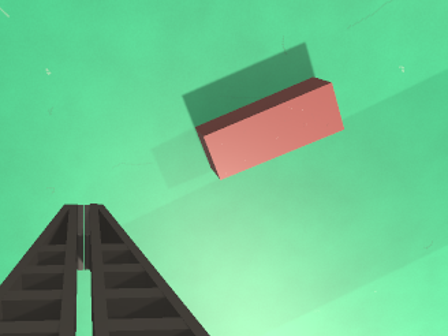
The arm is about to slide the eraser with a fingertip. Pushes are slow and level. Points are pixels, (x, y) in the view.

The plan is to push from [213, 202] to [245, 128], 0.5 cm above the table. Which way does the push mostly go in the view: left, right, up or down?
up

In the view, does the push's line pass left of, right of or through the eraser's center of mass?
Left of it

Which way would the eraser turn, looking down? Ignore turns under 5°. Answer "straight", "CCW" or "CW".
CW
